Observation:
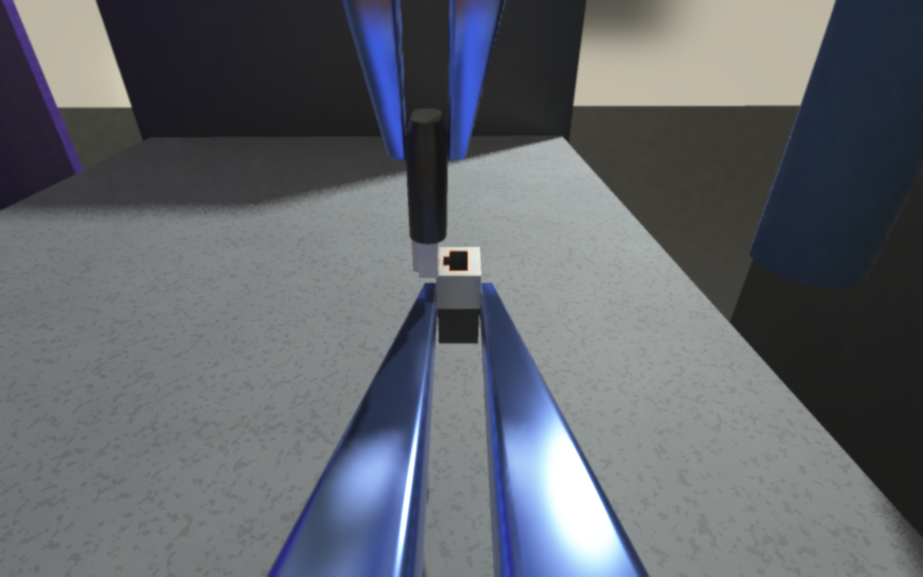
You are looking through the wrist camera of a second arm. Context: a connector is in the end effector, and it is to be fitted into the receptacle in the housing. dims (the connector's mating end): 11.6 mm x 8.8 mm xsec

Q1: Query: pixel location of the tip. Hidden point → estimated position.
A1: (429, 268)

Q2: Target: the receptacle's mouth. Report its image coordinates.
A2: (458, 260)

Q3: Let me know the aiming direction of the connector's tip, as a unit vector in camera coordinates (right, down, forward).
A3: [-0.02, 0.79, 0.62]

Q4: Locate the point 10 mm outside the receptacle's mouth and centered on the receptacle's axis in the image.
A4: (458, 238)

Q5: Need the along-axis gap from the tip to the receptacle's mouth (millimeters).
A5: 2.2

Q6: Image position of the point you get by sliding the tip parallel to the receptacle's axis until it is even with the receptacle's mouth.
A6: (429, 273)

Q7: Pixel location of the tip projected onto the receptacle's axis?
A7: (458, 256)

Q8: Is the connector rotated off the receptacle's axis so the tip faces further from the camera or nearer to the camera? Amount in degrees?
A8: 4 deg nearer

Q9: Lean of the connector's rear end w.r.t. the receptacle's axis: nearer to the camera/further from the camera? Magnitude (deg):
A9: 4 deg further

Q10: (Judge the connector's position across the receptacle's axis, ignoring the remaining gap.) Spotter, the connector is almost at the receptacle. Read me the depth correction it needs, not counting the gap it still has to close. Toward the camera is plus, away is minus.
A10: -6.6 mm

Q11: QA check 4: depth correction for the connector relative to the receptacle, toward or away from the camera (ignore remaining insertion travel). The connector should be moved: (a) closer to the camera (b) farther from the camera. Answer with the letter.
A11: b

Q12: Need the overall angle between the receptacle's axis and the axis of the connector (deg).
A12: 4
